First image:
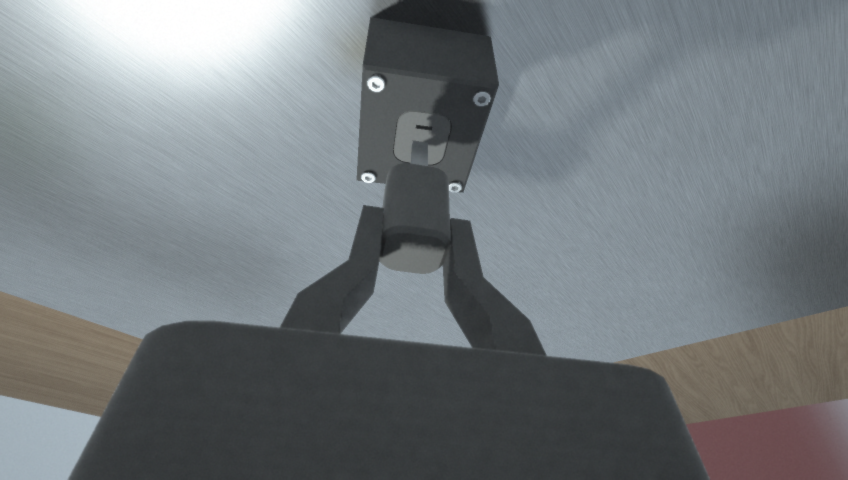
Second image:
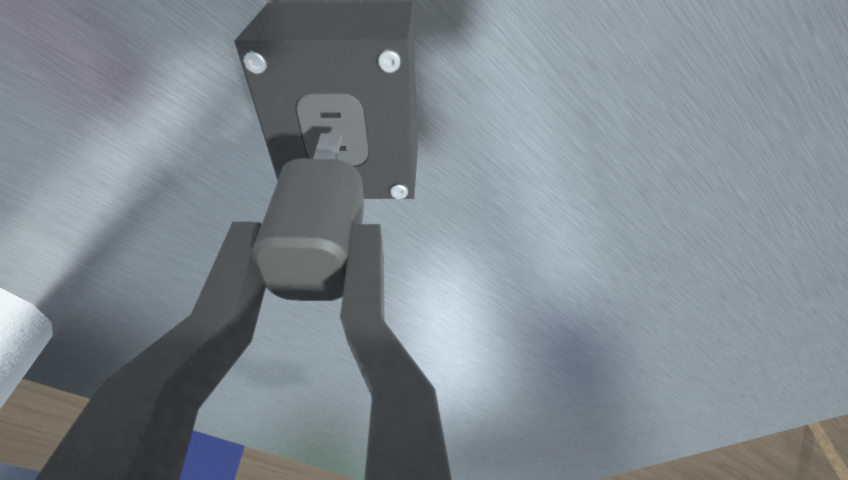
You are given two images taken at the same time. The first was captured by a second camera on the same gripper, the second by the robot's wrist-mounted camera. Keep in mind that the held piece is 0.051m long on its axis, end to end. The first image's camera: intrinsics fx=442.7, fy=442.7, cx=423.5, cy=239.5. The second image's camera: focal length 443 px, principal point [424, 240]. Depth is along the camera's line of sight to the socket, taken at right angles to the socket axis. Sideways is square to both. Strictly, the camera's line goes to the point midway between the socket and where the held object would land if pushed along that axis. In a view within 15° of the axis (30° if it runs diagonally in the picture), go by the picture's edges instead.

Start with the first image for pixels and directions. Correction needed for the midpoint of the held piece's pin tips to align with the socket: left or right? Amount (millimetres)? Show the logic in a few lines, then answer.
Leading end at [417, 154], socket at [421, 139]
Gap along the axis ≈ 10.6 mm
Pushed straight in, it lands at [417, 137]
Its miss has a component of 4.3 px left
Scale that way ≈ 2.38 px/mm
Offset = 4.3 / 2.38 = 1.8 mm
Answer: 1.8 mm right
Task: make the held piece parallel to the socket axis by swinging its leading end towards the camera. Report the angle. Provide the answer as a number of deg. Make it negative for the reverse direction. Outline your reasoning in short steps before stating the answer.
If it were straight, the held piece would be seen about 42° from end-on
It's seen about 39° from end-on
Its back end leans 42 - 39 = 3° towards the camera, so its leading end points away from the camera
Answer: 3
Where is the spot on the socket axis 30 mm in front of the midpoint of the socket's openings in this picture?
[421, 191]
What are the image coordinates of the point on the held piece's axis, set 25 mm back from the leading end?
[415, 198]
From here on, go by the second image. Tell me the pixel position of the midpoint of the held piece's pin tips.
[334, 151]
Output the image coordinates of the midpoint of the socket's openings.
[333, 132]
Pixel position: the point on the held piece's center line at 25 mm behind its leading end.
[321, 203]
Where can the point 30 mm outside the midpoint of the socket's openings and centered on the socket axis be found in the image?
[315, 187]
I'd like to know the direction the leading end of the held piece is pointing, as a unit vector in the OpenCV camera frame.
[0.01, -0.73, 0.69]
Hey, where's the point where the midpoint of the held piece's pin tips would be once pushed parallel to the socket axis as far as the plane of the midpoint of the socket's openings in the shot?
[339, 134]
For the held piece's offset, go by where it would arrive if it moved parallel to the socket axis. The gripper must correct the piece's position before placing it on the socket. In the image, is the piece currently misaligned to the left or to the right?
To the right
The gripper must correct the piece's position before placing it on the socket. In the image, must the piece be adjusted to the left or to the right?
To the left
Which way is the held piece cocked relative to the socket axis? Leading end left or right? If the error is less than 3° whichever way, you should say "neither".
neither
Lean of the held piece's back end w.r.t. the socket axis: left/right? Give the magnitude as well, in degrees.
2° right
